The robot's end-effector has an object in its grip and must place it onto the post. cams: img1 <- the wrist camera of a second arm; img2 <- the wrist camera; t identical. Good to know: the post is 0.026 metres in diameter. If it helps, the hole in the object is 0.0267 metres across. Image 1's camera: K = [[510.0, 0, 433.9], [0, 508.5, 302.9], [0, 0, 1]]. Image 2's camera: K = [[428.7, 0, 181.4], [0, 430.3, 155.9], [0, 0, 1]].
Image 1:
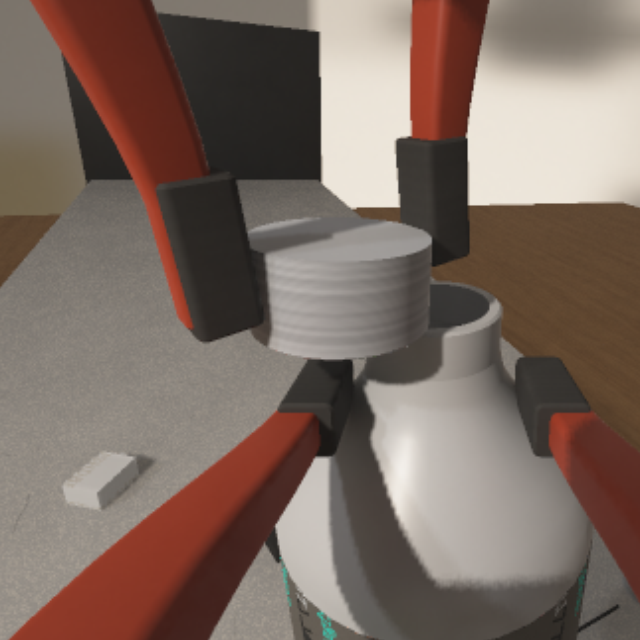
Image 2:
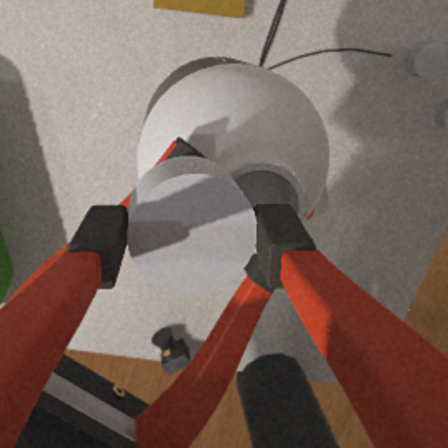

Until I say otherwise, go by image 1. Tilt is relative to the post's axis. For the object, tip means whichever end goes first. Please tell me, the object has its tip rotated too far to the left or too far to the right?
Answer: Too far to the left.

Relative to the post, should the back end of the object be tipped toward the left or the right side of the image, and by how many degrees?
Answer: Toward the left side, 3 degrees

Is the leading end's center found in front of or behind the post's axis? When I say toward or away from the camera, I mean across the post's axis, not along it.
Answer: in front

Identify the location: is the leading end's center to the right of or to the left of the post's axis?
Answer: left

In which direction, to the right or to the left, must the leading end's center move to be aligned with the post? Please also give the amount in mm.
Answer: right, 16.5 mm

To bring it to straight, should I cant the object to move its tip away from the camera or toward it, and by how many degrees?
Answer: Tip away from the camera, 2°

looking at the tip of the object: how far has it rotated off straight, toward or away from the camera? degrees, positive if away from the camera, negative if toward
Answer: -2°
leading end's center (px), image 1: (341, 321)
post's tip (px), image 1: (433, 304)
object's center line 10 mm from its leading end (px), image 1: (340, 264)
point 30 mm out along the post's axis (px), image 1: (432, 139)
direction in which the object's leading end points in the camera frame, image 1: [-0.05, 0.93, 0.35]
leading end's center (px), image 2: (185, 211)
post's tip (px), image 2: (258, 209)
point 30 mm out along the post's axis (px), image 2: (291, 268)
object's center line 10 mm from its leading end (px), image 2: (190, 227)
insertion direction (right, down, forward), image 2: [-0.04, -0.27, 0.96]
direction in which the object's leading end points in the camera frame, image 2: [-0.10, -0.26, 0.96]
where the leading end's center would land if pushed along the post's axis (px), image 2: (185, 208)
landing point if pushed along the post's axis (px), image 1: (342, 330)
